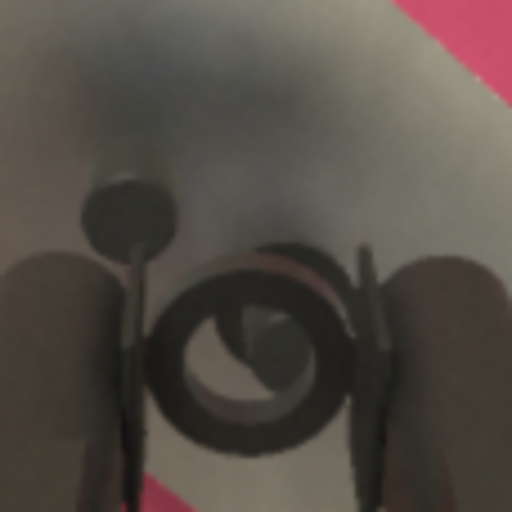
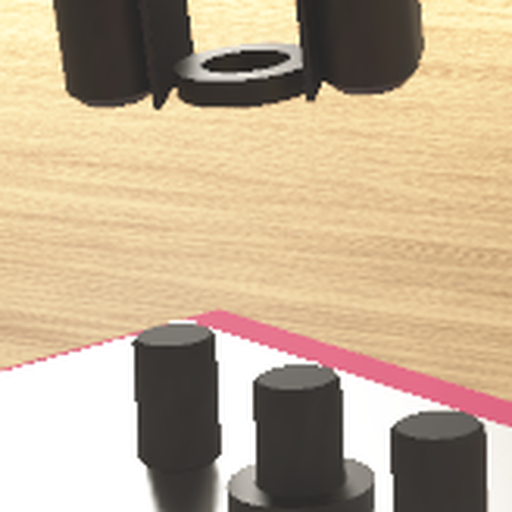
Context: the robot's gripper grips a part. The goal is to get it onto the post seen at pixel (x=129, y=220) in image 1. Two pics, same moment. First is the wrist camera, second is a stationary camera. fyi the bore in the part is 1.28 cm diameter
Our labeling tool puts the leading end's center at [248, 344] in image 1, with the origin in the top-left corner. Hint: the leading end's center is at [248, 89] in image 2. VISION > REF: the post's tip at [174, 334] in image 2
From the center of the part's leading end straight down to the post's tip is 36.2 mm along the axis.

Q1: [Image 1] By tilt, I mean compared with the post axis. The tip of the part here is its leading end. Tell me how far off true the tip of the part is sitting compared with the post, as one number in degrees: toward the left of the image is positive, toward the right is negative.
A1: -3°
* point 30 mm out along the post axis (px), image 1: [122, 317]
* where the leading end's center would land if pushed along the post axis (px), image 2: [259, 335]
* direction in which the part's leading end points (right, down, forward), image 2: [0.07, 0.97, 0.24]
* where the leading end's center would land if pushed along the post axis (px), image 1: [230, 222]
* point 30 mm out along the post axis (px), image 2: [163, 132]
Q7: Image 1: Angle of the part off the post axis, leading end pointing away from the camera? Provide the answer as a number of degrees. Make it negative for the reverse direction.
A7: -4
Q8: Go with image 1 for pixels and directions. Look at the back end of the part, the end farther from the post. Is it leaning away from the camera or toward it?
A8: Away
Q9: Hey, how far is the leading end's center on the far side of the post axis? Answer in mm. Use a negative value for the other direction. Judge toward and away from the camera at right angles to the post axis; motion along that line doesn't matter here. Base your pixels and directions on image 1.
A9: 0.8
